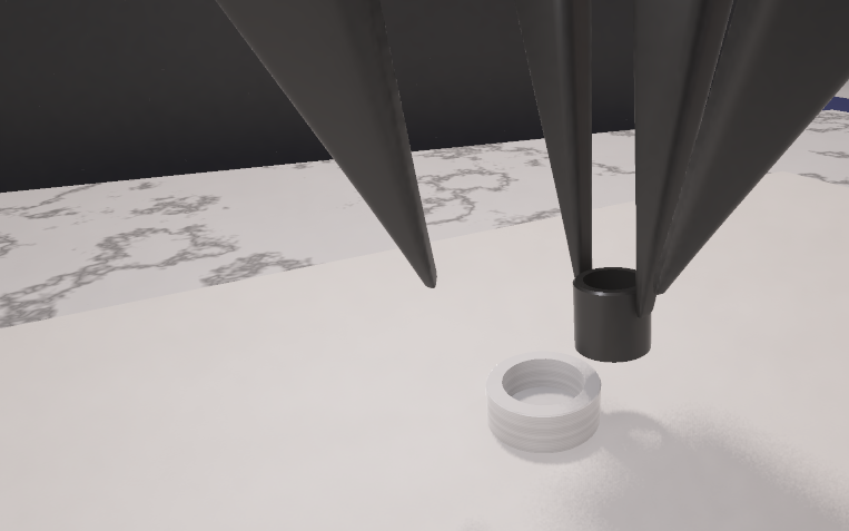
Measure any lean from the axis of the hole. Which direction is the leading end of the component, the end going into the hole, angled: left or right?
right
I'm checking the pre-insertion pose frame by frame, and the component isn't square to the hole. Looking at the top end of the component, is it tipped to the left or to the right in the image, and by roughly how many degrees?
To the left, about 2.8°
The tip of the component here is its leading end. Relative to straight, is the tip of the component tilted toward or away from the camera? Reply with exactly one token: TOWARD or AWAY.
TOWARD
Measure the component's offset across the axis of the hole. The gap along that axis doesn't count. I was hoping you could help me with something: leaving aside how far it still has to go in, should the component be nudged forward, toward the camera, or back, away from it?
forward
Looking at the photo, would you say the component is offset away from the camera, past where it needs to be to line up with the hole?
Yes
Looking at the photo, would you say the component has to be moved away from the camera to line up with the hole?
No
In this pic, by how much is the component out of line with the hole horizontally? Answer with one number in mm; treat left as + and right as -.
-20.9 mm
